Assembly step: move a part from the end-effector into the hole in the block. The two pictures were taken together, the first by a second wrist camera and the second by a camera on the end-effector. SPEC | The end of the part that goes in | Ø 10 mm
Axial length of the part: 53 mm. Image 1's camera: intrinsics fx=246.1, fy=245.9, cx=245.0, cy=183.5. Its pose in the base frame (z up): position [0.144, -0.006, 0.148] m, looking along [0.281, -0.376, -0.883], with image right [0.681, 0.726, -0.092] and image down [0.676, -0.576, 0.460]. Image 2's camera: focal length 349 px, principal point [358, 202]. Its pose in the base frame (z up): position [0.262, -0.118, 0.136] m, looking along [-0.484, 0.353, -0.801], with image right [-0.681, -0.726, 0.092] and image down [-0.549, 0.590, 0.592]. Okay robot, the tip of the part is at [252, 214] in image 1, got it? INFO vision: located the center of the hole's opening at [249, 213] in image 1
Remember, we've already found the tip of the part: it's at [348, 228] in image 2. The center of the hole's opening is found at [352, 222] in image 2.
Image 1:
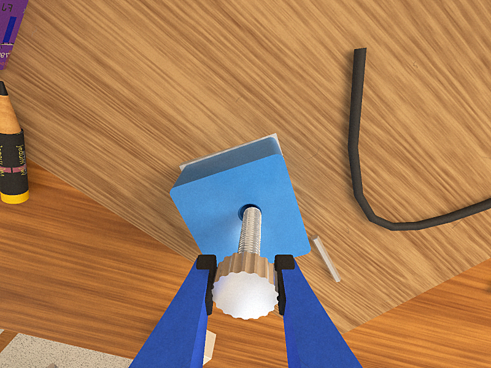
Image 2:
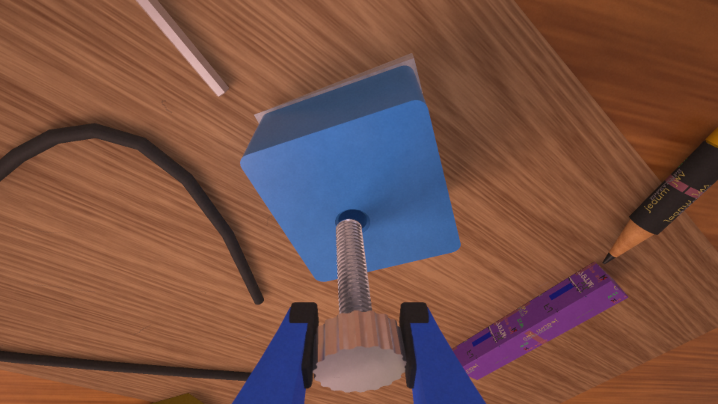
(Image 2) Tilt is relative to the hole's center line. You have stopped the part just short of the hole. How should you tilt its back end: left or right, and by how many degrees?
Left, 5°
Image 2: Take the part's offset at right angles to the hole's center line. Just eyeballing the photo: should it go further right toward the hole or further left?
It should go further right.
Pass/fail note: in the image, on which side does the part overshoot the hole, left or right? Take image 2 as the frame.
Left
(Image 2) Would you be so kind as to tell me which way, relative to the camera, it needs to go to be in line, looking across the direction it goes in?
Toward the camera
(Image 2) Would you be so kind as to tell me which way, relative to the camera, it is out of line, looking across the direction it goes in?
Away from the camera
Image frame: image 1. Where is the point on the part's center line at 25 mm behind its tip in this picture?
[249, 244]
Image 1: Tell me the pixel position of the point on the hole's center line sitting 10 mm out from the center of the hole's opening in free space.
[250, 224]
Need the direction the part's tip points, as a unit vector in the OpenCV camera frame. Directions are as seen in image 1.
[0.08, -0.43, 0.90]
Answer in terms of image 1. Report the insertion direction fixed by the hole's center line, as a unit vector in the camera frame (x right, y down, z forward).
[0.00, -0.43, 0.90]
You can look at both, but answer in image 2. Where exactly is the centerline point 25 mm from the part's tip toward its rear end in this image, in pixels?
[353, 281]
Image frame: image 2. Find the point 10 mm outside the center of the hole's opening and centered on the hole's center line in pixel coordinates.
[352, 241]
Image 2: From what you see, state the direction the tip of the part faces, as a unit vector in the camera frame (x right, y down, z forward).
[-0.08, -0.62, 0.78]
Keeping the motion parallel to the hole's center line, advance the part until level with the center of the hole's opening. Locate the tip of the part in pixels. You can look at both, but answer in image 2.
[348, 224]
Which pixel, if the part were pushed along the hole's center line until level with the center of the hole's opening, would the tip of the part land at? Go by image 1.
[252, 212]
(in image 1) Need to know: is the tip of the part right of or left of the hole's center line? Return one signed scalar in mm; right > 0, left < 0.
+1.5
